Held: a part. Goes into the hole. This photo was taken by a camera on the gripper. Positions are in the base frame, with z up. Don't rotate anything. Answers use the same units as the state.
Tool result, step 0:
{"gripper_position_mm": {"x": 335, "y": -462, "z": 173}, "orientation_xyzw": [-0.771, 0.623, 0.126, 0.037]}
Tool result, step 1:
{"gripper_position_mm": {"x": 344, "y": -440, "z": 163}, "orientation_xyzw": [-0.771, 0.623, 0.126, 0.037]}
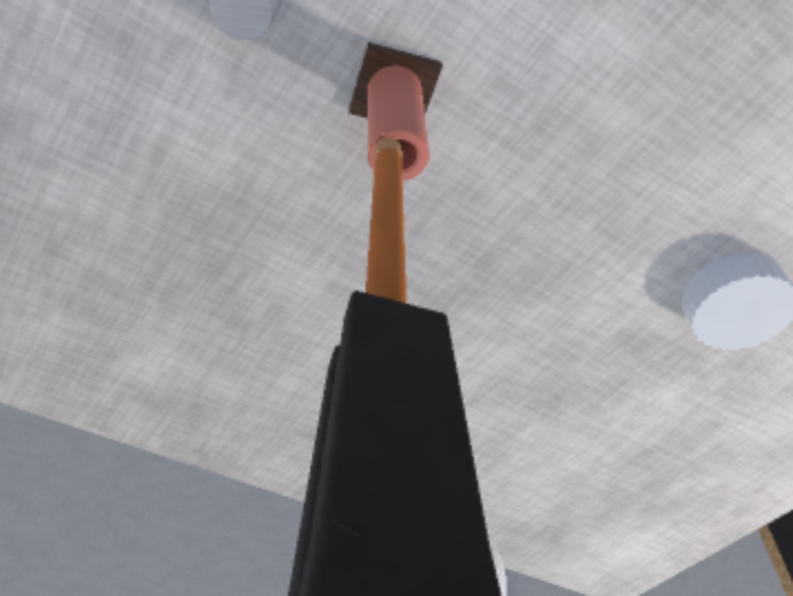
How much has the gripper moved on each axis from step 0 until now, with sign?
{"x": 9, "y": 22, "z": -10}
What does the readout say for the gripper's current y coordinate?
-440
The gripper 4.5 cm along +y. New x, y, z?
{"x": 344, "y": -395, "z": 163}
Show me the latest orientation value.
[-0.771, 0.623, 0.126, 0.037]
